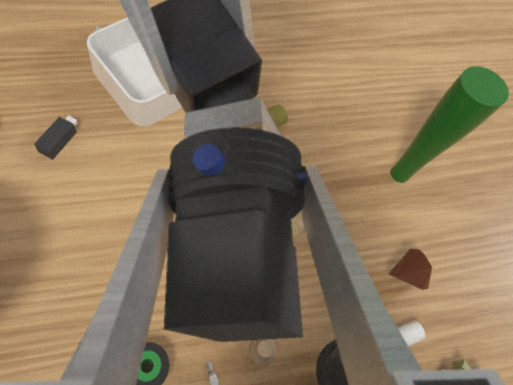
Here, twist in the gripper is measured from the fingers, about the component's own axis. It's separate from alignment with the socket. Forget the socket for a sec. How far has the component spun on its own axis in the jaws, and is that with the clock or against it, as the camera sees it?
19 degrees against the clock

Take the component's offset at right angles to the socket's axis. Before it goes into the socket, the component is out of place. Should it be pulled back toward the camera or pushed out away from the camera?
Pushed out

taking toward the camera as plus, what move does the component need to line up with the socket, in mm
-11.2 mm

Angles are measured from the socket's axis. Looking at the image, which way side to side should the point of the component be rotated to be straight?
Left

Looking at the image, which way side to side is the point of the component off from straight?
Right

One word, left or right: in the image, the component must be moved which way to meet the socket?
right

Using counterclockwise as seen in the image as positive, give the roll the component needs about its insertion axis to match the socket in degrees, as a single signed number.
-18

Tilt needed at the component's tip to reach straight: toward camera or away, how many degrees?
Toward, 15°

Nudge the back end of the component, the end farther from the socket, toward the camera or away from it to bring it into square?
Away from it
